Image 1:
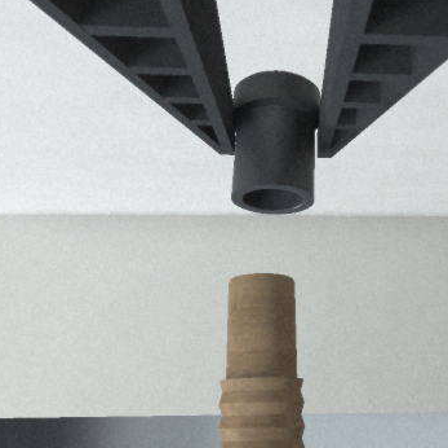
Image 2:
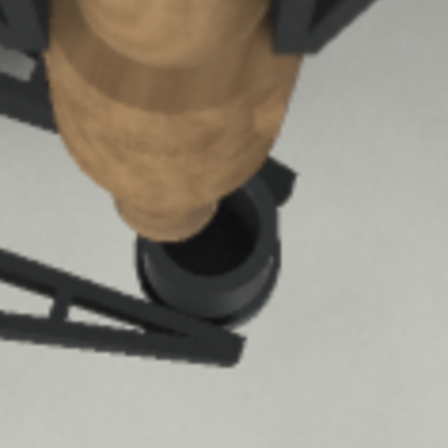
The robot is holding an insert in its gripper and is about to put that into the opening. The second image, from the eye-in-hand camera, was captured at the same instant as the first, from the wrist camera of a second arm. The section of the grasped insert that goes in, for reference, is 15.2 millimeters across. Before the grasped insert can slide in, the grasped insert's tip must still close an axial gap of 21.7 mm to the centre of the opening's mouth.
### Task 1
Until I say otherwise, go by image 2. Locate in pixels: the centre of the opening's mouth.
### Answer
x=209, y=224
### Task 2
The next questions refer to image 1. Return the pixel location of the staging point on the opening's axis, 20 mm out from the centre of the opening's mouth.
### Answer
x=269, y=279
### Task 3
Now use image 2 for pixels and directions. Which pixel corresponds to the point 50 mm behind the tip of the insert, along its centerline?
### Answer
x=170, y=68
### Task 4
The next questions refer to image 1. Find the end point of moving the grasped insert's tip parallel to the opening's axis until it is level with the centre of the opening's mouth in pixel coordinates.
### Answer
x=266, y=191
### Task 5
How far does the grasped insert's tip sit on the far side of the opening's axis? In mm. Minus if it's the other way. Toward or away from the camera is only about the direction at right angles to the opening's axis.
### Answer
-6.0
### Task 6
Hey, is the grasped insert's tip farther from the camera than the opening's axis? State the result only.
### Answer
No
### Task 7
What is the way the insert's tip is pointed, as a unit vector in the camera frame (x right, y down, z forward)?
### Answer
[-0.03, -0.89, 0.45]
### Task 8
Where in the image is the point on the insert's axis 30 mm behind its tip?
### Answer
x=261, y=428
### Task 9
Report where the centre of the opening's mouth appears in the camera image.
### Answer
x=272, y=200
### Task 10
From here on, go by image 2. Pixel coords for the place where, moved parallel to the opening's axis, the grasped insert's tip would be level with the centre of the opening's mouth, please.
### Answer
x=168, y=221
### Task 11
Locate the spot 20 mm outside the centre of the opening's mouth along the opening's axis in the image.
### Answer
x=210, y=194
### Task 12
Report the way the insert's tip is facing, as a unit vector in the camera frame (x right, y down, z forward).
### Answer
[-0.02, 0.36, 0.93]
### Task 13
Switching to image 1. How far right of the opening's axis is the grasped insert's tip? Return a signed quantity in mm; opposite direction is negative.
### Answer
-1.8
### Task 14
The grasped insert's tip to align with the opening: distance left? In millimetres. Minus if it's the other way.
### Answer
-1.8
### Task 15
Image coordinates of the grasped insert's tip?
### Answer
x=261, y=280
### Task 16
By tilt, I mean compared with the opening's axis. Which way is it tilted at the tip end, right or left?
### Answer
left
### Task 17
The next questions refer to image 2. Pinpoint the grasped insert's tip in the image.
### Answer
x=166, y=189
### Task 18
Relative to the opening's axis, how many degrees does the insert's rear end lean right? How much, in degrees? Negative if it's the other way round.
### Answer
1
